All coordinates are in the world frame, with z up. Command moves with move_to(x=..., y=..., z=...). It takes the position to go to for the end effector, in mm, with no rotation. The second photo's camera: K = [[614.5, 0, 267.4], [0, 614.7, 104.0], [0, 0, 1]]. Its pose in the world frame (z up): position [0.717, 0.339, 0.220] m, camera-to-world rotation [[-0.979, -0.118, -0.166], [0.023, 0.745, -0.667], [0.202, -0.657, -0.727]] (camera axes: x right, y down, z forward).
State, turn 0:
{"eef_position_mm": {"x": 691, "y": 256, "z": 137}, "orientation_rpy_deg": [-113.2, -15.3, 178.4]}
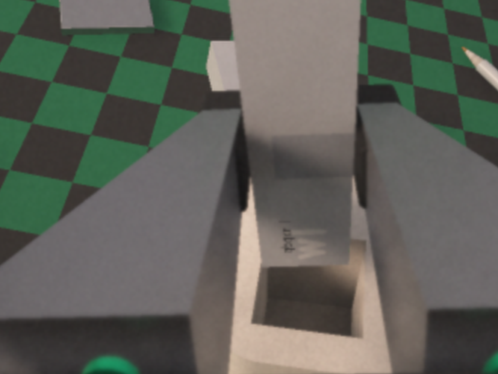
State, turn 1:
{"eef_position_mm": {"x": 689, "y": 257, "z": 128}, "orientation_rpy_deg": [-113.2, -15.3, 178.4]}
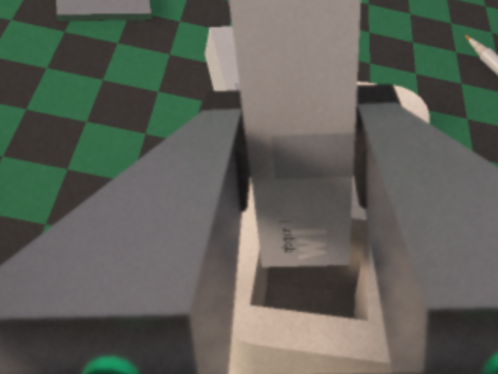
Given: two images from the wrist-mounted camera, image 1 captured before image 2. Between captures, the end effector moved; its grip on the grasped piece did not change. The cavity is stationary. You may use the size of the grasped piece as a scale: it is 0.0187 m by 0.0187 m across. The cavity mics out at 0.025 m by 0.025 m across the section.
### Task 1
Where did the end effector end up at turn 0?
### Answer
{"x": 691, "y": 256, "z": 137}

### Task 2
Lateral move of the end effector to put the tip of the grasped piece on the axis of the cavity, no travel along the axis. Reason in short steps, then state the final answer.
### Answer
Now at {"x": 689, "y": 257, "z": 128}
Move by {"x": -2, "y": 5, "z": 1}
x: 689 - 2 = 687
y: 257 + 5 = 262
z: 128 + 1 = 129
So: move_to(x=687, y=262, z=129)

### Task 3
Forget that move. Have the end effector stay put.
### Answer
move_to(x=689, y=257, z=128)
